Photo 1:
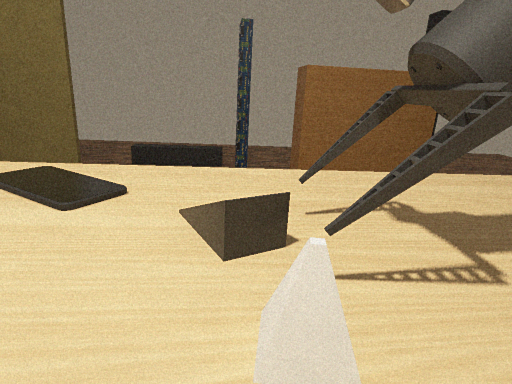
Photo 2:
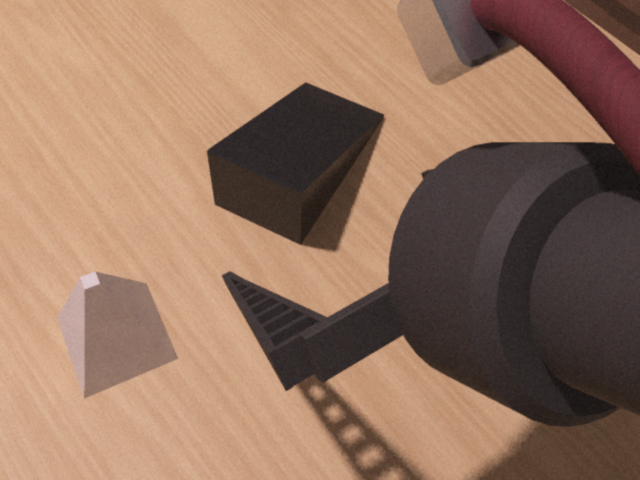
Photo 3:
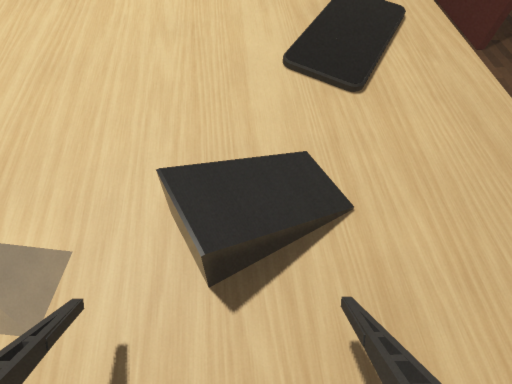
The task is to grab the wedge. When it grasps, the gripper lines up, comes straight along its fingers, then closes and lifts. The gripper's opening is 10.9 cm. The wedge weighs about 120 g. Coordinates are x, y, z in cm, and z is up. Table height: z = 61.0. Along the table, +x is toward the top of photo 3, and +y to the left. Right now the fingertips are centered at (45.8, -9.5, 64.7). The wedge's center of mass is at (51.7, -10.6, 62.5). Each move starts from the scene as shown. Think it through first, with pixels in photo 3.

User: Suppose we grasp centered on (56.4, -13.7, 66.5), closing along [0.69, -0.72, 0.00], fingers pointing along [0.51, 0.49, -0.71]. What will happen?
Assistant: Open fingertips: (229, 152) and (359, 65)
Their height above the table: 5.5 cm
Way in: clear.
Between the pads: nothing. They close 3.5 cm to the side of it.
Answer: The fingers miss it, and close on air.

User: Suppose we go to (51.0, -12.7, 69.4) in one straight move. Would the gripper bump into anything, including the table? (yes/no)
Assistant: Path of the gripper's tip: (215, 302) to (298, 137)
Height above the table: 3.7 cm to 8.4 cm
Nothing is in the way.
Answer: no
